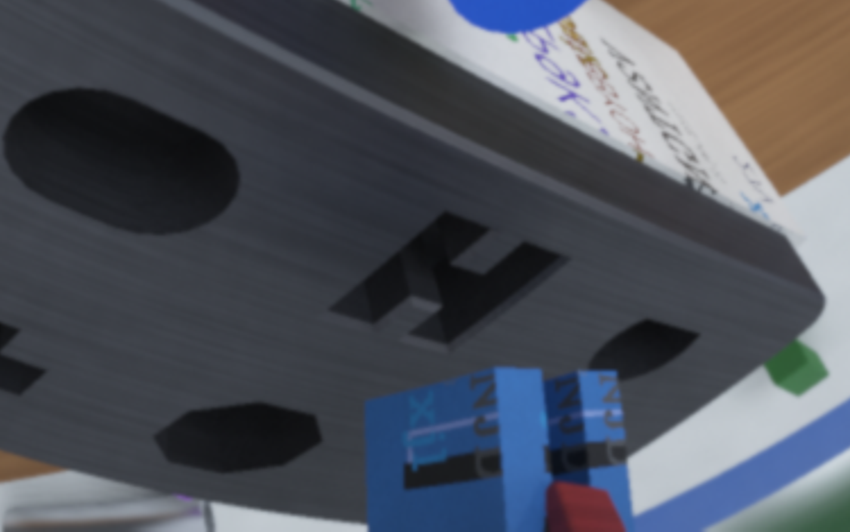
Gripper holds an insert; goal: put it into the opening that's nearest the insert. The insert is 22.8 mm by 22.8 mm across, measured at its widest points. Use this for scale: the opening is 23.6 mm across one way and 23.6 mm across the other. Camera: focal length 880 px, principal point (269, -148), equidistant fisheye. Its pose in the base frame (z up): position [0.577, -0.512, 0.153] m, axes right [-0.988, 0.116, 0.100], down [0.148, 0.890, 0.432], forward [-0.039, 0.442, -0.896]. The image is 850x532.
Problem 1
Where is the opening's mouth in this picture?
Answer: (447, 290)
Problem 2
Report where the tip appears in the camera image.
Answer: (491, 389)
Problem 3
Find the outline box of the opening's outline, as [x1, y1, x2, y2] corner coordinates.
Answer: [326, 222, 563, 346]
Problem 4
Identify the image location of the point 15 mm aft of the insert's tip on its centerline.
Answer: (499, 501)
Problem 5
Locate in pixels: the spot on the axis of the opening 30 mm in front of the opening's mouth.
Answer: (505, 482)
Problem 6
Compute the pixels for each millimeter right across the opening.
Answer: 7.4
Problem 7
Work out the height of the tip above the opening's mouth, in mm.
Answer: 16 mm
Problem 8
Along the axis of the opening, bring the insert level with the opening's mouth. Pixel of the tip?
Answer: (461, 294)
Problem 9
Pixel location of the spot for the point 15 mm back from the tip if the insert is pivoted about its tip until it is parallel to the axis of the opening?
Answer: (522, 489)
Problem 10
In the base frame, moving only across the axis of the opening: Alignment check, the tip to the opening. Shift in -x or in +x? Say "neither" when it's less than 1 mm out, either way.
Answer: +x
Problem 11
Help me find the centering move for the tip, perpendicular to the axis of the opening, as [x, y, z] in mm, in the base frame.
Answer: [1.9, -1.8, 0.0]
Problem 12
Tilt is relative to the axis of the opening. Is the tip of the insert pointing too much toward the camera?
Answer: Yes
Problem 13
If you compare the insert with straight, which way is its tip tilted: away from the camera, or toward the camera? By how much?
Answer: Toward the camera, 16.9 degrees
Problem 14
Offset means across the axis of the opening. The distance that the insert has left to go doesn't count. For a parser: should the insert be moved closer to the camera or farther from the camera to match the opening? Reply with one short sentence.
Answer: It should be moved closer to the camera.
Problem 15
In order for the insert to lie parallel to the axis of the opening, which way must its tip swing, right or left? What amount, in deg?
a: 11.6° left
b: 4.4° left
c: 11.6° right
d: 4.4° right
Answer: a
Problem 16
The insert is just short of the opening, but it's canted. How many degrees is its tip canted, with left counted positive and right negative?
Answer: -11.6°
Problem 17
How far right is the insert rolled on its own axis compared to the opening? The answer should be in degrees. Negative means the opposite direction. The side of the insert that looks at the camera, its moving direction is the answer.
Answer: -3.7
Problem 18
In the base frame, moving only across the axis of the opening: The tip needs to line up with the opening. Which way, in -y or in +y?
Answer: -y
